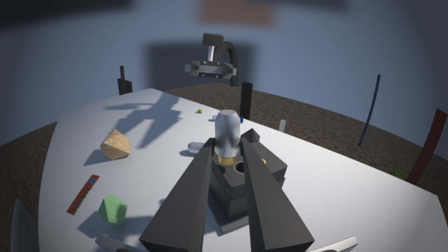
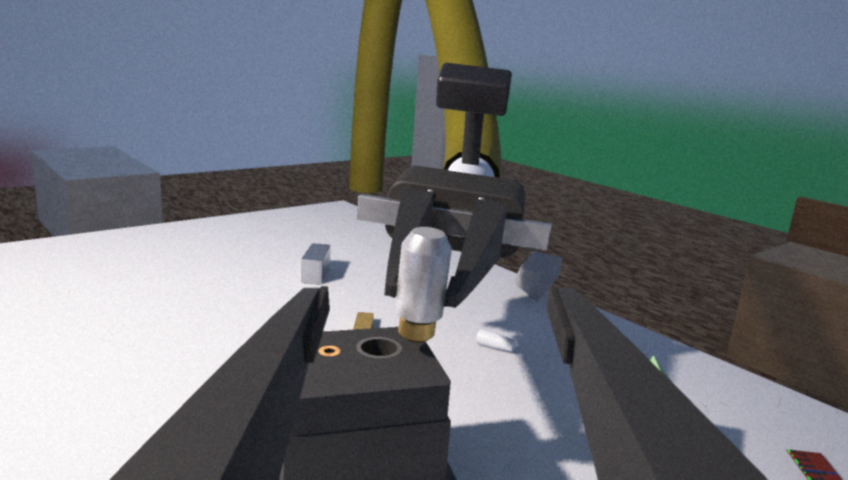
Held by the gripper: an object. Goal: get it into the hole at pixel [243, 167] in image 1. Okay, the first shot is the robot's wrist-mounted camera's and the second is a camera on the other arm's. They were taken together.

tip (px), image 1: (227, 162)
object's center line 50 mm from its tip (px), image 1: (227, 118)
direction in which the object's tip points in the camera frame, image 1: [0.01, 0.92, 0.39]
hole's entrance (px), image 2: (379, 347)
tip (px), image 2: (416, 336)
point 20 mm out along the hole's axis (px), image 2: (381, 311)
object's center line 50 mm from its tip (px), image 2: (427, 243)
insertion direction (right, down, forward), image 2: [-0.07, 0.95, 0.30]
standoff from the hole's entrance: 8 mm
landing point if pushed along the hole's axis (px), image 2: (415, 350)
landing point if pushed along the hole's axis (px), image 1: (227, 167)
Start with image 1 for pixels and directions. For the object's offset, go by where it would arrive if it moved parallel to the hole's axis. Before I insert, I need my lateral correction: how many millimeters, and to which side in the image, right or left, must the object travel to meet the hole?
18 mm, right
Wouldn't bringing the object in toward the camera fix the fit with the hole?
No
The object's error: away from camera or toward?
Toward the camera.
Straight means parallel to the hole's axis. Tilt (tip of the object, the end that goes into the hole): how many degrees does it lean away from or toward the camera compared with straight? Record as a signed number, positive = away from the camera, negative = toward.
-1.6°
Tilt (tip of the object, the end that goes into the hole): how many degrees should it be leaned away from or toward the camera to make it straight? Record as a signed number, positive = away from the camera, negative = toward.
1.6°
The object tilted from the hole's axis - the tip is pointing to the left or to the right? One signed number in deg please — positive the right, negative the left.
2.8
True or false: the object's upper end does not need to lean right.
false
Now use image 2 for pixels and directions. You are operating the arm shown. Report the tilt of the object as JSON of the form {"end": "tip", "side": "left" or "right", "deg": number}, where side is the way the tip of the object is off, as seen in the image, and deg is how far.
{"end": "tip", "side": "left", "deg": 2.3}
